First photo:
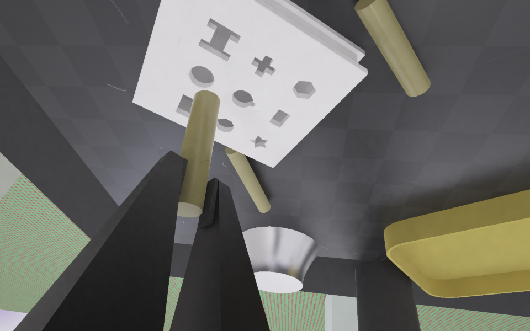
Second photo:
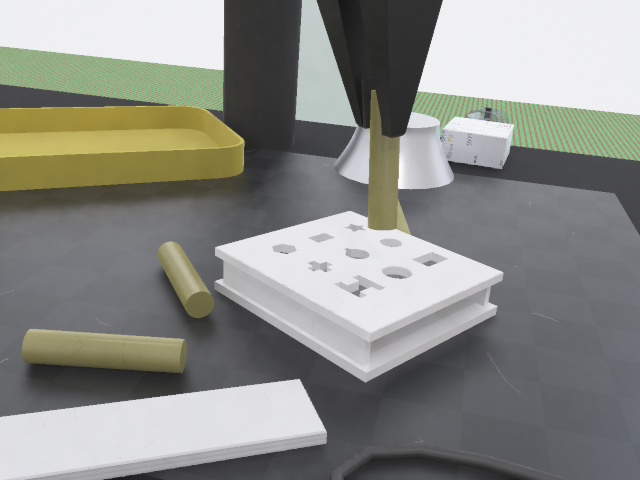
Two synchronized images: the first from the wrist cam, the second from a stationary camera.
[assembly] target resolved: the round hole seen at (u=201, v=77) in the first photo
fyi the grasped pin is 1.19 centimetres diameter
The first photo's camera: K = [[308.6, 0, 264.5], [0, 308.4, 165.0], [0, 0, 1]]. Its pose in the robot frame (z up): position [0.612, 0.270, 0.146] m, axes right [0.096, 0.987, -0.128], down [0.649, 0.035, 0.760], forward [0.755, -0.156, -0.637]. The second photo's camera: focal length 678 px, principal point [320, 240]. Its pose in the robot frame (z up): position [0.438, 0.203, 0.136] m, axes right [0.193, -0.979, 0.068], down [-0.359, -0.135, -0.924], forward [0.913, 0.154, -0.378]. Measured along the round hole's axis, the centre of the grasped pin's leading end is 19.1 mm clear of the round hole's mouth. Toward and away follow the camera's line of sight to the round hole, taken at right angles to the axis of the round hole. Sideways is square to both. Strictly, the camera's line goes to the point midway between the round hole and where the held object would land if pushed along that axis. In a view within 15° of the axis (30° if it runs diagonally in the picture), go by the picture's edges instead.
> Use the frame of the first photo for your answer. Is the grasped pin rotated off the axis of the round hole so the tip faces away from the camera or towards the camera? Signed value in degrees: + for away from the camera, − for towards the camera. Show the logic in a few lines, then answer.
Tip at [206, 100]
50 mm back along its center line: [187, 200]
If it were straight, that would be at [170, 192]
The difference has a component of 3.6 px away from the camera
At about 1.49 px/mm, that's 3.6 / 1.49 = 2.4 mm
Its rear end leans asin(2.4 / 50) = 3° that way, so its tip points towards the camera
Final answer: -3
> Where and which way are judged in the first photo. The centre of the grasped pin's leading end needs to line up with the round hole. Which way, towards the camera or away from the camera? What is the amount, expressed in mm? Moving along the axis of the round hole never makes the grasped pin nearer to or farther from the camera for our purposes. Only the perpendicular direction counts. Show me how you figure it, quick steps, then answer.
The first photo: tip at [206, 100], round hole at [201, 77]
The second photo: tip at [382, 227], round hole at [396, 271]
Let g be the gap along the axis, d the offset away from the first photo's camera, and s the offset to the right in the first photo
s ≈ 6.2 mm
In the first photo it looks 7.9 mm out along the axis: 0.63 g + 0.78 d - 0.02 s = 7.9
In the second photo it looks 17.2 mm out along the axis: 0.91 g + 0.34 d + 0.23 s = 17.2
Solving: g = 19.3 mm, d = -5.3 mm
Final answer: away, 5.3 mm
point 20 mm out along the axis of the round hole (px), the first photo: [190, 103]
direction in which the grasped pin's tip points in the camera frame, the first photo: [0.03, -0.83, 0.56]
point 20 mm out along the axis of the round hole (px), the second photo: [402, 226]
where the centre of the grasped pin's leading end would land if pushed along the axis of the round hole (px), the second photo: [377, 270]
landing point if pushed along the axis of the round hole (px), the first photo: [216, 75]
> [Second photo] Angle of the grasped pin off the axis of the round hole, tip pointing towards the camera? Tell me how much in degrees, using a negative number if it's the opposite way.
6
